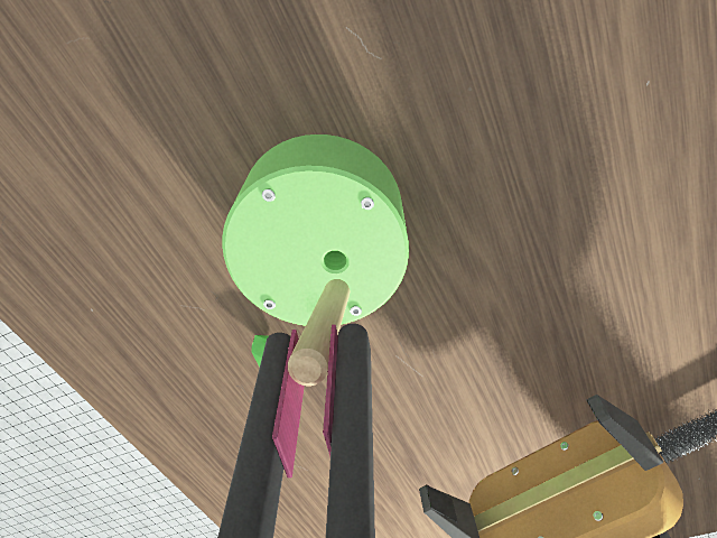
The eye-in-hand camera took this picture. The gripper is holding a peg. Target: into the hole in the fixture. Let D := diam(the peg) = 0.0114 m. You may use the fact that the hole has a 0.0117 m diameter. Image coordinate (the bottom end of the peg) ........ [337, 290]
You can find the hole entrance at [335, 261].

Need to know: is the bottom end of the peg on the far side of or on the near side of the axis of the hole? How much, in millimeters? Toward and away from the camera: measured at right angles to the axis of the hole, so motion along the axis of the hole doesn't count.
3 mm to the near side

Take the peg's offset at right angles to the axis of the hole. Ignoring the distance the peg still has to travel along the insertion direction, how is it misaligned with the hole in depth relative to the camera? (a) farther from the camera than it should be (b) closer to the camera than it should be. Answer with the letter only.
b

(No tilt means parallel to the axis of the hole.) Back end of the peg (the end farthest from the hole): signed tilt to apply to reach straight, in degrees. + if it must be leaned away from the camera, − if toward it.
19.1°

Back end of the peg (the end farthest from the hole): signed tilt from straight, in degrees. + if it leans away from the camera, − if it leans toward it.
-19.1°

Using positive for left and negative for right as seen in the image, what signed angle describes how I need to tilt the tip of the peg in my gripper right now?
4.9°

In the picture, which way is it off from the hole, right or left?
right

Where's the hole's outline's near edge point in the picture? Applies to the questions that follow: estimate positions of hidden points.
[335, 251]

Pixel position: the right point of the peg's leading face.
[346, 291]

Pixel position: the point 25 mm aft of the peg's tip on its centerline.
[330, 307]

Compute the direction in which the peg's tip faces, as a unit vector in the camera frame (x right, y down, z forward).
[0.05, -0.22, 0.97]

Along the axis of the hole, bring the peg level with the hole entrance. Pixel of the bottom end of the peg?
[339, 256]

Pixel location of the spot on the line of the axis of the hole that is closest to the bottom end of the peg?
[332, 296]
